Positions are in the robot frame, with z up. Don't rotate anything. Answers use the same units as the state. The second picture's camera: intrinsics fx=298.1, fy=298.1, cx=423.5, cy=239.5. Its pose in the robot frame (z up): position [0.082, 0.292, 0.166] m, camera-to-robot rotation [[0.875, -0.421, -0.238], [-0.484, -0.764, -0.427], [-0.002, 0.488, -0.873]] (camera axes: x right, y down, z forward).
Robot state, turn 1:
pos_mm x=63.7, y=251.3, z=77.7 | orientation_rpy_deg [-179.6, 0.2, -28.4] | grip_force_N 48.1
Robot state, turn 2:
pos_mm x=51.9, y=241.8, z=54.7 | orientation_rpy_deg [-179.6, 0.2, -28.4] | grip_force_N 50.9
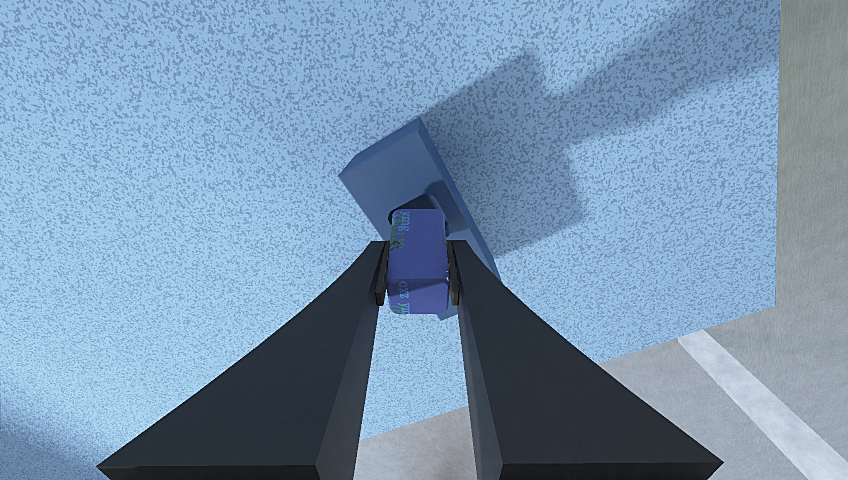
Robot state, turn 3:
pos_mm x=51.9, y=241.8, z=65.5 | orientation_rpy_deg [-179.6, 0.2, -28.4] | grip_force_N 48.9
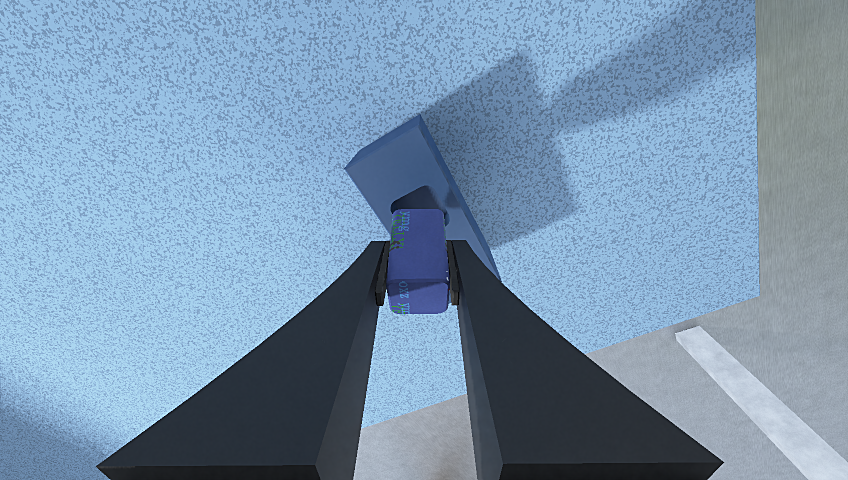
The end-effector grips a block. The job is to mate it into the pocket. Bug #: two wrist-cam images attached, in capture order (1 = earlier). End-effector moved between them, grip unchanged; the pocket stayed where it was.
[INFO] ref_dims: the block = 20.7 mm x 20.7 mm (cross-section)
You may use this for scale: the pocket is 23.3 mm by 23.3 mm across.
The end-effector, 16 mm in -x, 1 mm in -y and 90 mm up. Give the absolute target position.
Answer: x=35.9, y=240.8, z=155.5
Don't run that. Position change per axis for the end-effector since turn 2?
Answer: x=0.0, y=0.0, z=10.8
